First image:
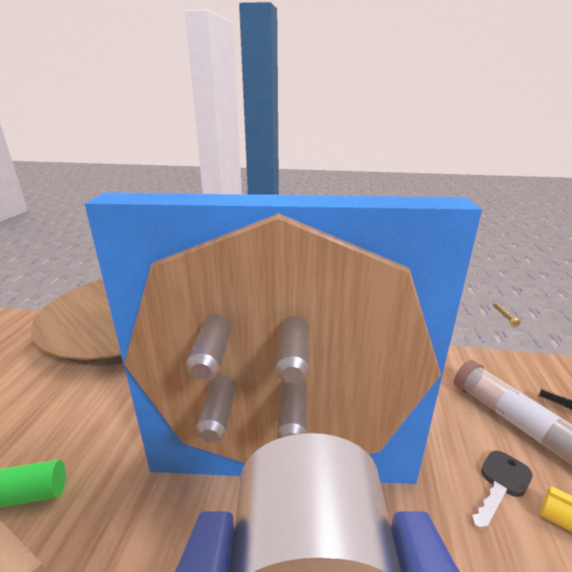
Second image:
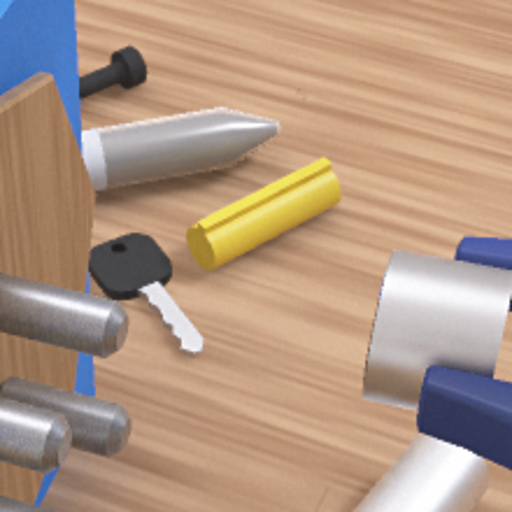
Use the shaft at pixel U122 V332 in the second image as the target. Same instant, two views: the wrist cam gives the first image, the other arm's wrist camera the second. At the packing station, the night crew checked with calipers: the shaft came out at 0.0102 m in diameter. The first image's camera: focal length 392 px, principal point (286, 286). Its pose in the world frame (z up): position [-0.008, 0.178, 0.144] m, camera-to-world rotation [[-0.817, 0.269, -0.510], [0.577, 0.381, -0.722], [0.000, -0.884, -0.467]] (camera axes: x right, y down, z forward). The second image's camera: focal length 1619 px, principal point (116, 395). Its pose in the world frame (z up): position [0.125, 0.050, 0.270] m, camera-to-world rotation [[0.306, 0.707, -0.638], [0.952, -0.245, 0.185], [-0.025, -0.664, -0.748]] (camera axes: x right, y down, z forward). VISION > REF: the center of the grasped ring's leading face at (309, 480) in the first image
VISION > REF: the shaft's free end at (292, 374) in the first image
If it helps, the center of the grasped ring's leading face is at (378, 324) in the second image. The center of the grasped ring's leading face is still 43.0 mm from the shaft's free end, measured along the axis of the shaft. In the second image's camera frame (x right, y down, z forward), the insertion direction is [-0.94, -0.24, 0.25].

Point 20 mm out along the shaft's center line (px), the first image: (289, 428)
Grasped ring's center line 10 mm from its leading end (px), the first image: (312, 537)
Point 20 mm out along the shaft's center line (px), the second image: (232, 360)
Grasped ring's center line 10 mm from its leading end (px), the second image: (440, 336)
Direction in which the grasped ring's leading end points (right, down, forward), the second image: [-0.95, -0.21, 0.22]
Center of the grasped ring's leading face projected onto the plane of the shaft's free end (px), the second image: (130, 264)
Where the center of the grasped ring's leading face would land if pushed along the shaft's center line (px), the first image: (308, 341)
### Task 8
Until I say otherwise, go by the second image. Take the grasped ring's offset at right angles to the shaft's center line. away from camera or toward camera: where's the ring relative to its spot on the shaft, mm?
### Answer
toward camera, 5.8 mm
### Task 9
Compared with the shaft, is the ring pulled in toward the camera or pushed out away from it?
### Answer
Pulled in
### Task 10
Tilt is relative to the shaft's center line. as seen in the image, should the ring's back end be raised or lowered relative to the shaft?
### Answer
it should be lowered.
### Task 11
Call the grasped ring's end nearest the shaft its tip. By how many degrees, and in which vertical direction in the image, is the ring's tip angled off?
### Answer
2° down
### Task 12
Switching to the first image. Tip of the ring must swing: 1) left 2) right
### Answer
2
